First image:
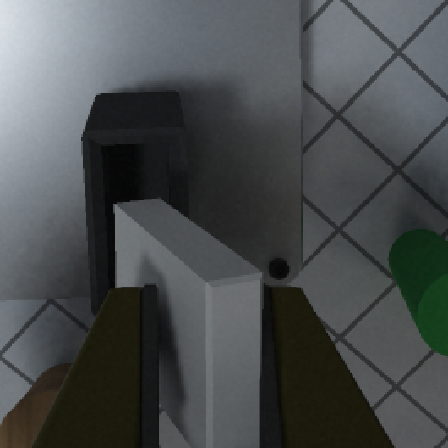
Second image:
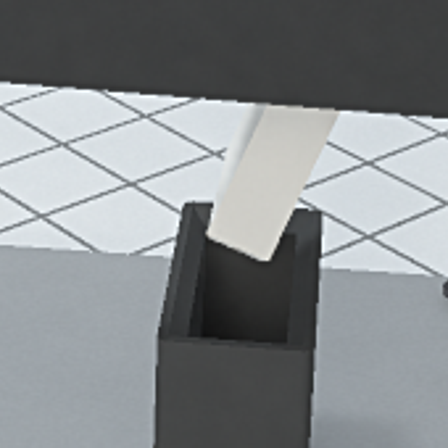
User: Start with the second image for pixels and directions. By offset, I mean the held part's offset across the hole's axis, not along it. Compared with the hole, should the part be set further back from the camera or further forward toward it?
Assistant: Further back

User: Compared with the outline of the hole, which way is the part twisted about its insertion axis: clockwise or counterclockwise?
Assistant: It's twisted clockwise.

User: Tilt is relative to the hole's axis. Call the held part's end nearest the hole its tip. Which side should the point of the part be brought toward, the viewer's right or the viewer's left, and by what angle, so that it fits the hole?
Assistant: The viewer's right, 20.7°

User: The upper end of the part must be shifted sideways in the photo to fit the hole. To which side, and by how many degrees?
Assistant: Left, 20.7°

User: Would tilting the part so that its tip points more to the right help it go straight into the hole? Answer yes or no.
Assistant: yes
